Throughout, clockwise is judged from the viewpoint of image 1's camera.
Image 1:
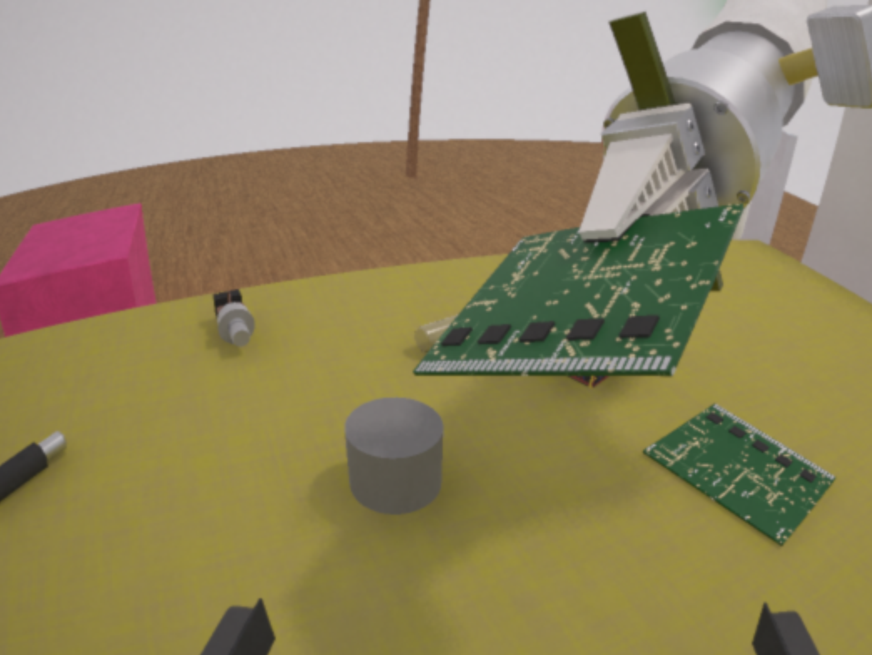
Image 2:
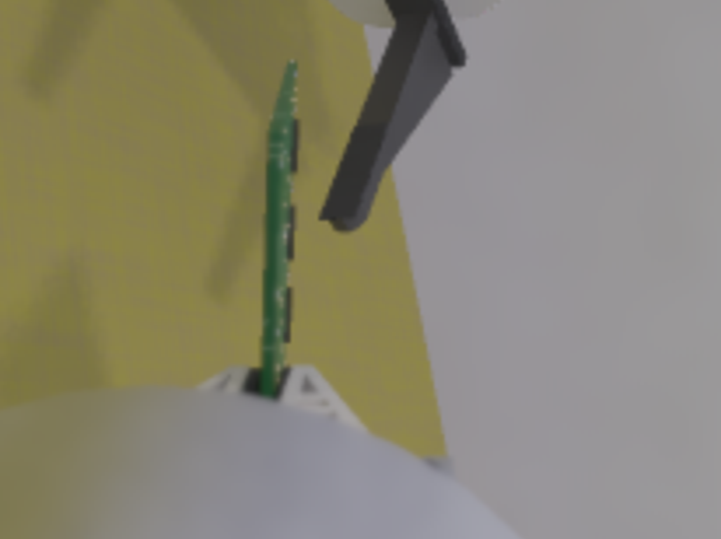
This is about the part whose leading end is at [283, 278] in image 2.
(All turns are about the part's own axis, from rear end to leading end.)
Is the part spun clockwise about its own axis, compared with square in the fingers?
No
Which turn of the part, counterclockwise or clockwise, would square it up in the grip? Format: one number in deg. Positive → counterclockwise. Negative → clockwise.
-4
